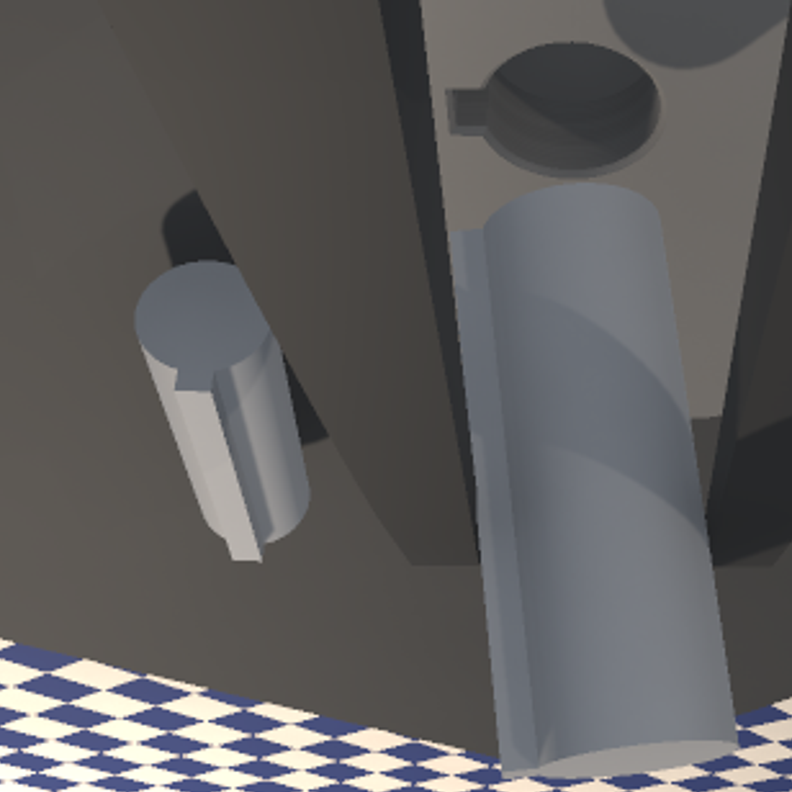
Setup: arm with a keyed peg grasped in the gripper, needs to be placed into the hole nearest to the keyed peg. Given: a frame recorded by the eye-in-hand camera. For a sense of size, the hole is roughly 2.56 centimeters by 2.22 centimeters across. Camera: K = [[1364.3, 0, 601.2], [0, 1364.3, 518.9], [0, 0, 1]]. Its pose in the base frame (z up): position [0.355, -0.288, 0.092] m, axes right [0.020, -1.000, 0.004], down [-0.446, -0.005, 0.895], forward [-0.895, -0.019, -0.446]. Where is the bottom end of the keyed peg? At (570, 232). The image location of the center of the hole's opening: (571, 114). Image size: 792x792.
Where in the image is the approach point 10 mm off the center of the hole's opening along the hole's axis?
(570, 178)

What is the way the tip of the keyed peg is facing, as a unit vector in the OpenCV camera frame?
[-0.12, -0.94, 0.31]

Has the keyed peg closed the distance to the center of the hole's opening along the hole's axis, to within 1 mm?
no

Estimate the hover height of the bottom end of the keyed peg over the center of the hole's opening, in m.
0.0182 m

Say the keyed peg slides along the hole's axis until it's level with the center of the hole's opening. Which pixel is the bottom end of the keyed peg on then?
(571, 114)

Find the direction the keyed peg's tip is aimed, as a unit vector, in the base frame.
[0.14, 0.12, -0.98]

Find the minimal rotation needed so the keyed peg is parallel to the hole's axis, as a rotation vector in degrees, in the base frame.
[-7, 8, 0]

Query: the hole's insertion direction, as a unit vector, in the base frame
[0.00, 0.00, -1.00]

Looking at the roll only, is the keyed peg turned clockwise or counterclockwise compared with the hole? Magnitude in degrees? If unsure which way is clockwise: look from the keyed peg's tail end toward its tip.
0°

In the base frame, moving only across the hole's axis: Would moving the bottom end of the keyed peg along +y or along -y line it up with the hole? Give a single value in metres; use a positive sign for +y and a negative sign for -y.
0.0000

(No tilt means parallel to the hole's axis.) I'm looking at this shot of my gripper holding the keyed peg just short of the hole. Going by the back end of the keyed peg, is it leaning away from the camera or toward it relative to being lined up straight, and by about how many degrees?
Away from the camera, 8°

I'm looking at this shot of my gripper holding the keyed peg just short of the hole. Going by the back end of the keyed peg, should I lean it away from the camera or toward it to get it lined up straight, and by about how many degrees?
Toward the camera, 8°

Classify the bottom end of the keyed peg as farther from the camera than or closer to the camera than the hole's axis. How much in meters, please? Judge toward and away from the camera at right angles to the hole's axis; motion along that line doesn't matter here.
0.0000 m

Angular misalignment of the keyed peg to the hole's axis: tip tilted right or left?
left

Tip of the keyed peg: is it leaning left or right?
Left.
